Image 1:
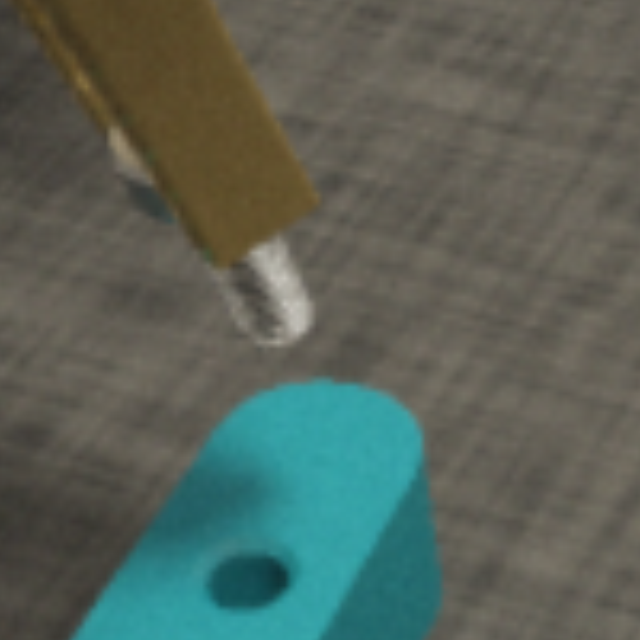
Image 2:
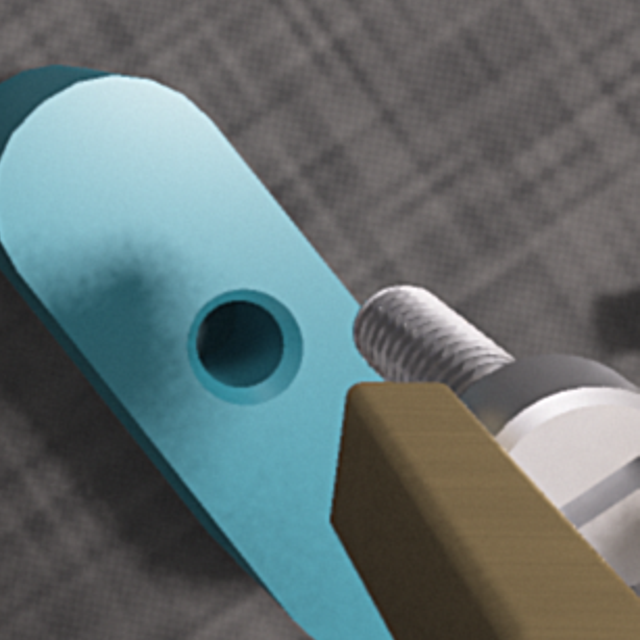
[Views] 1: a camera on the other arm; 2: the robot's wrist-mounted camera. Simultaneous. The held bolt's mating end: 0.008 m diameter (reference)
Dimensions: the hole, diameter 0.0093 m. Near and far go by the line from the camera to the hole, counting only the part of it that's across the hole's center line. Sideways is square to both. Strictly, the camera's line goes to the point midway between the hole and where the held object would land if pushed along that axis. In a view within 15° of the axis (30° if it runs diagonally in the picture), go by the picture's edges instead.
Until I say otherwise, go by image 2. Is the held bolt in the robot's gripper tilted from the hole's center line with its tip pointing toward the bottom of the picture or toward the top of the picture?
Up
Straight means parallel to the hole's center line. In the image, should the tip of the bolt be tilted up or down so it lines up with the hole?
down
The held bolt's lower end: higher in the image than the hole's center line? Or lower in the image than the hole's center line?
Higher
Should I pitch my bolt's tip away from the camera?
Yes.
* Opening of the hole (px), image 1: [245, 573]
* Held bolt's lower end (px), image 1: [276, 322]
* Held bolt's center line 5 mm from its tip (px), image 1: [261, 288]
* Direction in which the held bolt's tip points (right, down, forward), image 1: [0.17, 0.55, 0.82]
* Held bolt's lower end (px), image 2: [397, 327]
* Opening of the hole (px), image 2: [245, 347]
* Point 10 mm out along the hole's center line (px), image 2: [283, 371]
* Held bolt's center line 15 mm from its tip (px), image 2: [494, 412]
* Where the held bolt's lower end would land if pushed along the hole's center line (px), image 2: [249, 258]
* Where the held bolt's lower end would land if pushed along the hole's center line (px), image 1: [320, 543]
